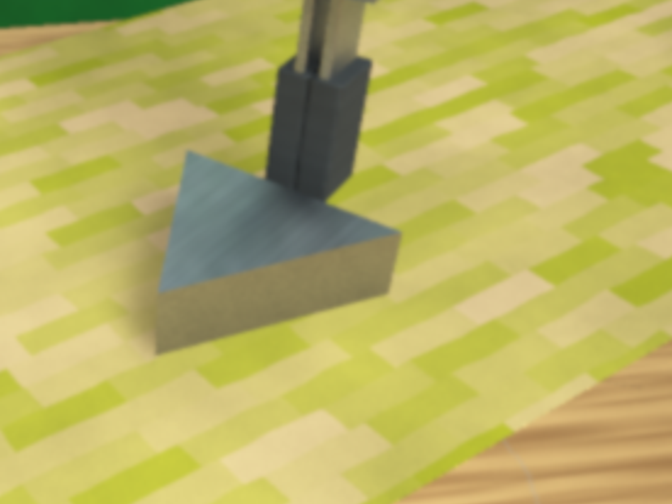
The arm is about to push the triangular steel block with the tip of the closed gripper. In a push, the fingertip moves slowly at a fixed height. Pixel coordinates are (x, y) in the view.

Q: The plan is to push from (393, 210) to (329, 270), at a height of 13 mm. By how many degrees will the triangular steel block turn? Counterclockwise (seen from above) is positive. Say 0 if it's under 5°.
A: -34
